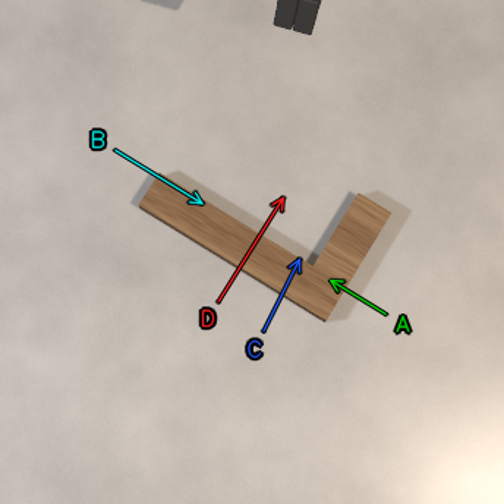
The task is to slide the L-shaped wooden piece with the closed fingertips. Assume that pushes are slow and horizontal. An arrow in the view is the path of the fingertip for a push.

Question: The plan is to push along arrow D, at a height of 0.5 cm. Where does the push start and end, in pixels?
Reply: From (218, 301) to (283, 198)

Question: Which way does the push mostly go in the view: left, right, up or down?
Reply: up

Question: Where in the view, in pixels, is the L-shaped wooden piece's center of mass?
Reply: (273, 245)

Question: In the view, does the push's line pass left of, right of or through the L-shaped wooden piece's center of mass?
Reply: Left of it

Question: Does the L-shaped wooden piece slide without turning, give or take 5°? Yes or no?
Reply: No
